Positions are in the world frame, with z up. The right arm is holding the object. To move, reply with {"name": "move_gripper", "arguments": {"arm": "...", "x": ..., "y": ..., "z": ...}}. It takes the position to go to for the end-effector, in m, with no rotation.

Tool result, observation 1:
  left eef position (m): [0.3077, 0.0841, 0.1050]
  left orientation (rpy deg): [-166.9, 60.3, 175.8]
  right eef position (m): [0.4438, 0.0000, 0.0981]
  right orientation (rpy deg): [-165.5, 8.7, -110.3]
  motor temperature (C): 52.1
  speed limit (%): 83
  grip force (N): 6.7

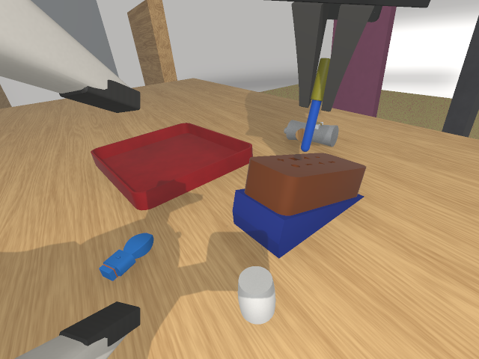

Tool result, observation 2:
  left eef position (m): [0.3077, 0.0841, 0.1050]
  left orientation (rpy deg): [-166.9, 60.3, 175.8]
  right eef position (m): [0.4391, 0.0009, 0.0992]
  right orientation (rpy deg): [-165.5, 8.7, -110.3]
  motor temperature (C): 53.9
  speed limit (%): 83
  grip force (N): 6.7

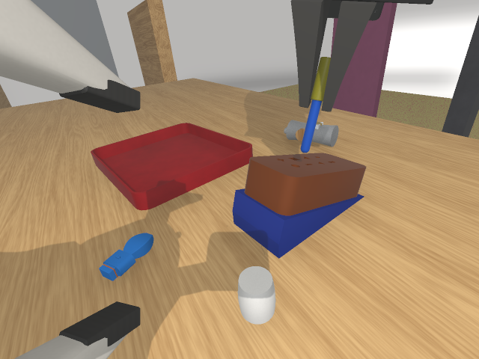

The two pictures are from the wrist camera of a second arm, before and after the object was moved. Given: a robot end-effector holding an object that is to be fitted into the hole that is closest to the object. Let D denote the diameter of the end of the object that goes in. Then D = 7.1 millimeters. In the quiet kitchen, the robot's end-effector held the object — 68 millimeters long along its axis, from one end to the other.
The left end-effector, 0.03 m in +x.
{"name": "move_gripper", "arguments": {"arm": "left", "x": 0.3377, "y": 0.0841, "z": 0.1050}}
